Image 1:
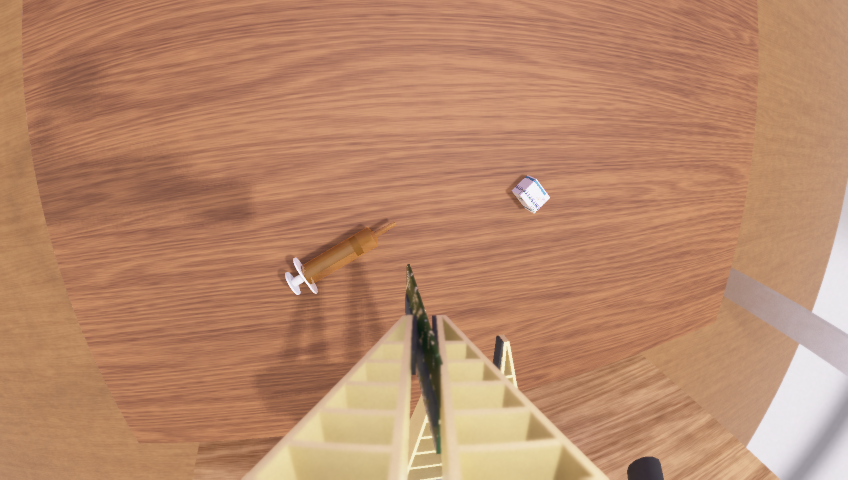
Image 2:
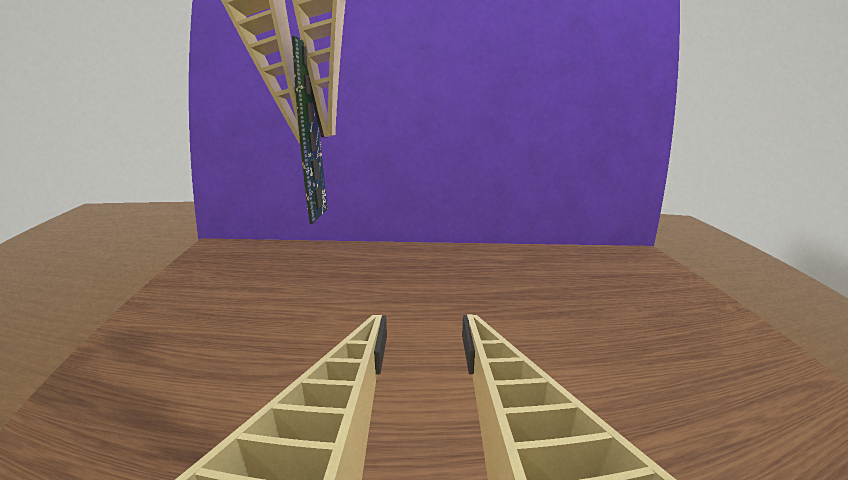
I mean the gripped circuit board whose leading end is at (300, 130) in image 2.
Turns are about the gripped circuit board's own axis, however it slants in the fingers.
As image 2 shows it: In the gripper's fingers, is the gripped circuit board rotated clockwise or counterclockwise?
clockwise
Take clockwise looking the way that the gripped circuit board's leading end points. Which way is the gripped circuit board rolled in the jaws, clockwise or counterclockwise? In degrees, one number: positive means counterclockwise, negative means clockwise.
8.8
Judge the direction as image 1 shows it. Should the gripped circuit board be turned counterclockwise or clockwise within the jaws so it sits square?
clockwise
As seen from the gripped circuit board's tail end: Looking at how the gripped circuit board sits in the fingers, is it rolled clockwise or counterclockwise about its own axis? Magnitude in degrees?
8.8 deg counterclockwise
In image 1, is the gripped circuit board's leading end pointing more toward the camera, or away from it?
away
